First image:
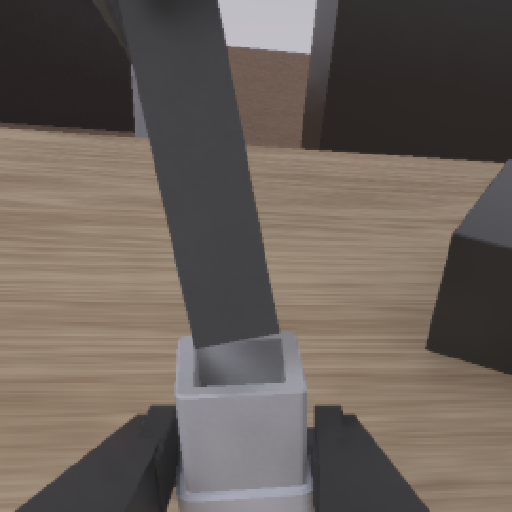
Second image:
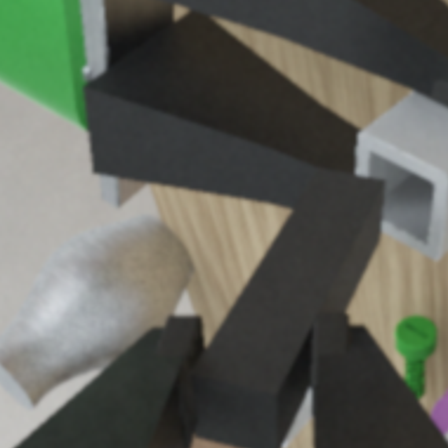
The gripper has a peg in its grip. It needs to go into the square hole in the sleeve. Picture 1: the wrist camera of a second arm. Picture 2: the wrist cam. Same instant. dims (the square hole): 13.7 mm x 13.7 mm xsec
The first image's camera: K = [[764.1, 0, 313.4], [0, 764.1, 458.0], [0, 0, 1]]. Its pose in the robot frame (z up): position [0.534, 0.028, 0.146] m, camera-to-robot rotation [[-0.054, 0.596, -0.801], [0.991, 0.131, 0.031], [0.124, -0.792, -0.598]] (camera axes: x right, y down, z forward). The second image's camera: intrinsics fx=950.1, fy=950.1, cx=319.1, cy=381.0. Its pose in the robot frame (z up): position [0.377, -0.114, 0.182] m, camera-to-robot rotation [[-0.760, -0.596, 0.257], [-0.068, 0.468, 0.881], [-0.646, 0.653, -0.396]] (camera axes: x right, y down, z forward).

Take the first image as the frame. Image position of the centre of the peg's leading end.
[235, 336]
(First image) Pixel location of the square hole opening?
[239, 361]
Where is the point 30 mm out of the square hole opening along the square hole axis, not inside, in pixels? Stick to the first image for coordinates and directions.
[229, 164]
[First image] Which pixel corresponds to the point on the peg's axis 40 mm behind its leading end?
[175, 36]
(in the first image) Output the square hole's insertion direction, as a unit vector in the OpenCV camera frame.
[-0.01, 0.80, 0.60]
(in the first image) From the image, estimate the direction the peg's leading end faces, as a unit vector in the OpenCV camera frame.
[0.17, 0.95, 0.27]
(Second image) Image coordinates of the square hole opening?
[398, 198]
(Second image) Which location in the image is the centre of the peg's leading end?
[350, 204]
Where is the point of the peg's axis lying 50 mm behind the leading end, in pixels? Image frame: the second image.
[249, 388]
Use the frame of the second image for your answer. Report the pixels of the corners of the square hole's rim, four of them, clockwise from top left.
[370, 151], [434, 184], [426, 244], [366, 211]
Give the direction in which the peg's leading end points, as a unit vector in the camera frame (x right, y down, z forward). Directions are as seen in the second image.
[0.30, -0.64, 0.71]
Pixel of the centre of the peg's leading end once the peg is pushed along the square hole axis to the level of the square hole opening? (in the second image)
[374, 183]
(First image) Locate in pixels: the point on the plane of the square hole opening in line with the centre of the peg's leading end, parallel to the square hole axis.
[237, 378]
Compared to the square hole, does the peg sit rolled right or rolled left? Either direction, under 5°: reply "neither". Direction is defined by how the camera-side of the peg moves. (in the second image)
neither
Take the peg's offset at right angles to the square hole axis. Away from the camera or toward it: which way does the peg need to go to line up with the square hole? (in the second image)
toward
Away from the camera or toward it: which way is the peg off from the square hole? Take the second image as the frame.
away
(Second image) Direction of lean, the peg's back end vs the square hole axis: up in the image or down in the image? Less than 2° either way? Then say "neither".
down
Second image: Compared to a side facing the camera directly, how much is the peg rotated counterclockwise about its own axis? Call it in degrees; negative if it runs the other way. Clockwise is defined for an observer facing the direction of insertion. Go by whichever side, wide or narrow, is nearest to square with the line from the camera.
22
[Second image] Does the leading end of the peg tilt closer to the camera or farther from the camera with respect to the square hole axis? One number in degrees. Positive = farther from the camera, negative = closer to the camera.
19
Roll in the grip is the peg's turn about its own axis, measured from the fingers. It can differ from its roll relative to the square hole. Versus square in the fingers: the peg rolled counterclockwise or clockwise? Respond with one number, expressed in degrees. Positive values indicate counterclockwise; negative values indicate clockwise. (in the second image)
-3
